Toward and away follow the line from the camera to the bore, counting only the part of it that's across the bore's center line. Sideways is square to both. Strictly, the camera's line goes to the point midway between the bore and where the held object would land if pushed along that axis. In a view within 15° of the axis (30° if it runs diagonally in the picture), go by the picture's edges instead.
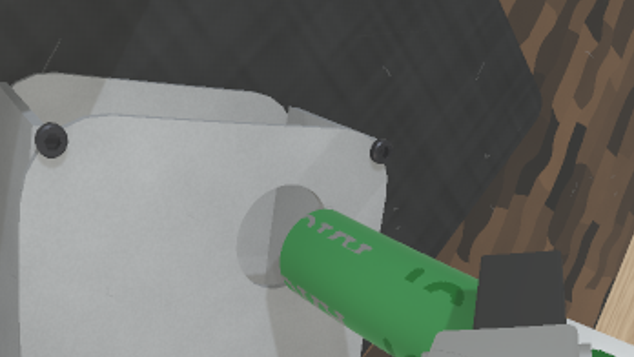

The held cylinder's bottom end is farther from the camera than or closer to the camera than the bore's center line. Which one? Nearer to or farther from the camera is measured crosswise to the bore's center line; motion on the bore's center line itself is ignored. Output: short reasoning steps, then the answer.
Tip at (313,250), bore at (283,237)
Gap along the axis ≈ 8.0 mm
Pushed straight in, it lands at (294,238)
Its miss has a component of 10.1 px farther from the camera
Scale that way ≈ 3.04 px/mm
Offset = 10.1 / 3.04 = 3.3 mm
Answer: farther
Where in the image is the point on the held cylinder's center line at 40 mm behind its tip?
(429,315)
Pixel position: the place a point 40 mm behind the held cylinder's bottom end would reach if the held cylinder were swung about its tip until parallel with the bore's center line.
(428,317)
